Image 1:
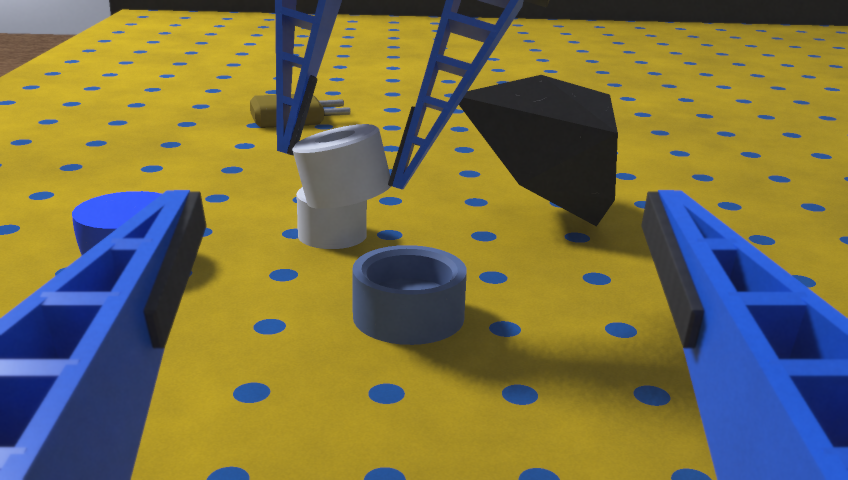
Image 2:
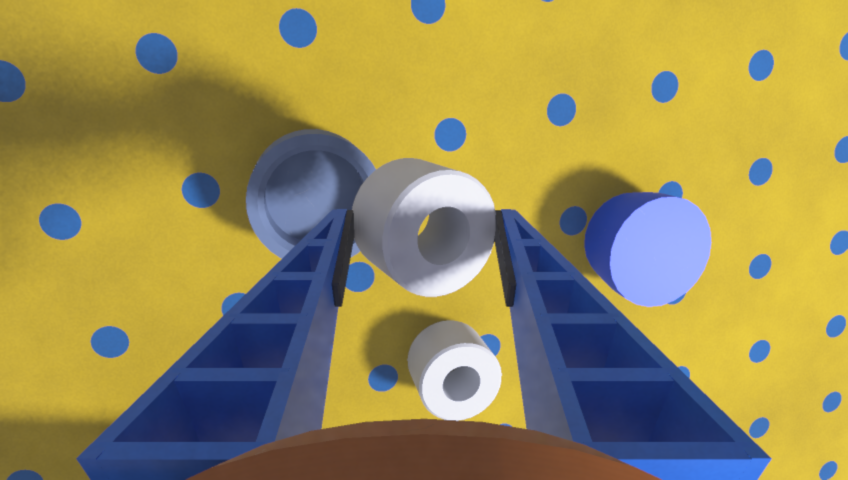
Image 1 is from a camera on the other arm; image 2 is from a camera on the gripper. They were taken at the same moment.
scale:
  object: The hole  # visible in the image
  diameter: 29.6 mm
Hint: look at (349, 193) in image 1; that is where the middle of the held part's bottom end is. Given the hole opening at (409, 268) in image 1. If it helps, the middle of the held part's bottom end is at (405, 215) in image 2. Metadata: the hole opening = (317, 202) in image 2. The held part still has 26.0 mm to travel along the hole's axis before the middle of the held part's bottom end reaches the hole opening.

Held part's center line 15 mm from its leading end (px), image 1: (338, 149)
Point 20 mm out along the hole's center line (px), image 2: (320, 218)
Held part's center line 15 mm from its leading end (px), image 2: (434, 230)
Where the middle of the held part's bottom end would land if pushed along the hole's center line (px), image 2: (388, 196)
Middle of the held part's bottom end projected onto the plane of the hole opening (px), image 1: (350, 263)
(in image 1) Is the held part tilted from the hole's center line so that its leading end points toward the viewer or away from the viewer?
Toward
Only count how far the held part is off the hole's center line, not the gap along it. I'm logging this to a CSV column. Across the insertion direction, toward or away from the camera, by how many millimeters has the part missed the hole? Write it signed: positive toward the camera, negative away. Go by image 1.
-3
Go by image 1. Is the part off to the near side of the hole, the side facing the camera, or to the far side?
far
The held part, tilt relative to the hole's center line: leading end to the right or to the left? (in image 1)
Right
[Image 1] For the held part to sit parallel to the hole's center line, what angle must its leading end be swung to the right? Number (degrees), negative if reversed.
-13.6
